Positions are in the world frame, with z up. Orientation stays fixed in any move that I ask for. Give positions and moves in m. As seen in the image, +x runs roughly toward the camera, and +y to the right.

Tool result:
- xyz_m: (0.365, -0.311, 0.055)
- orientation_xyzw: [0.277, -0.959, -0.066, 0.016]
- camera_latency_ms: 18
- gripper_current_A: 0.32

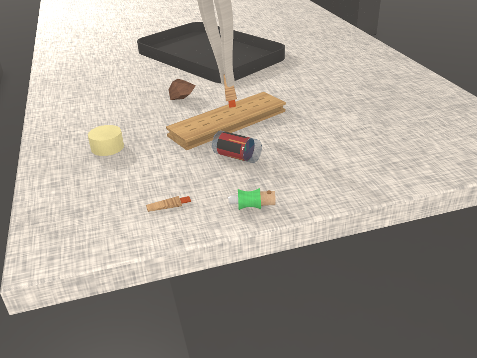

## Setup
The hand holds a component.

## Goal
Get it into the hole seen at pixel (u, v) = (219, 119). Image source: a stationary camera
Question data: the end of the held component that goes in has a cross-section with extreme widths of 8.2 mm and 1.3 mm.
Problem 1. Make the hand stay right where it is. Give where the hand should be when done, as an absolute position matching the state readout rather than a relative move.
(0.365, -0.311, 0.055)

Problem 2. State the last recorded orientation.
[0.277, -0.959, -0.066, 0.016]
